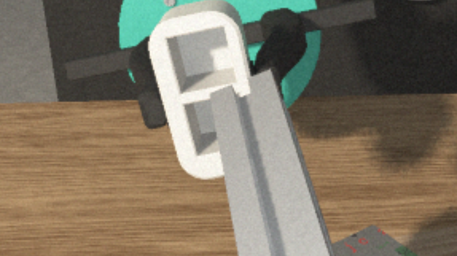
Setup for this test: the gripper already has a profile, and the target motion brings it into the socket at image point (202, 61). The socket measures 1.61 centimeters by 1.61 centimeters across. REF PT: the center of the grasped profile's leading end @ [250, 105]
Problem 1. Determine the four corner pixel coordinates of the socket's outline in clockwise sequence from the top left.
[166, 38], [224, 26], [236, 82], [180, 94]

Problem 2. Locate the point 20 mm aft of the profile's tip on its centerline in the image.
[265, 160]

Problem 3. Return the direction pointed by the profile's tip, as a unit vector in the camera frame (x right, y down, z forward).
[-0.19, -0.64, 0.75]

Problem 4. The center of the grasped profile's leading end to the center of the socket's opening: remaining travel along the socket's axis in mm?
Can't tell exactly when looking along the axis: about 28 to 48 mm. A look from the side would settle it.

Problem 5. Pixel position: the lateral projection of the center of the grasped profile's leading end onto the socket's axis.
[193, 92]

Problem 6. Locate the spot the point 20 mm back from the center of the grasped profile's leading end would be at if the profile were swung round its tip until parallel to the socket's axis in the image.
[251, 133]

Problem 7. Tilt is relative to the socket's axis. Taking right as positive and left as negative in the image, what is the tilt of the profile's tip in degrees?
-7.8°

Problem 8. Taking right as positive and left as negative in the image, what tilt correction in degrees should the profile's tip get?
7.8°

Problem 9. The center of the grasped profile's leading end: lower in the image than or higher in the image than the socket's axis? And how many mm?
3.2 mm lower

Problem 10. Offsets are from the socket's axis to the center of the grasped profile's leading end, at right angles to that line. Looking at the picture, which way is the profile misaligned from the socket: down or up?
Down

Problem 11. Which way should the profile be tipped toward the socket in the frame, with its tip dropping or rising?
dropping

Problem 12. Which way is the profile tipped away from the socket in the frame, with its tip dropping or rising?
rising

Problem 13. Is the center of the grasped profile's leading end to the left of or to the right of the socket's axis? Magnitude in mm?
13.1 mm right

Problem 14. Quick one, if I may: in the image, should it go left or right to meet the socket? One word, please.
left

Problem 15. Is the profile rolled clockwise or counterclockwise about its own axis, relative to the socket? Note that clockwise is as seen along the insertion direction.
Counterclockwise

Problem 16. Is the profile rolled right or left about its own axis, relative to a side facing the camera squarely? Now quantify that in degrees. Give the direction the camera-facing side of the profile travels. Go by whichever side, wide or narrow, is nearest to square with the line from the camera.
8.8° left
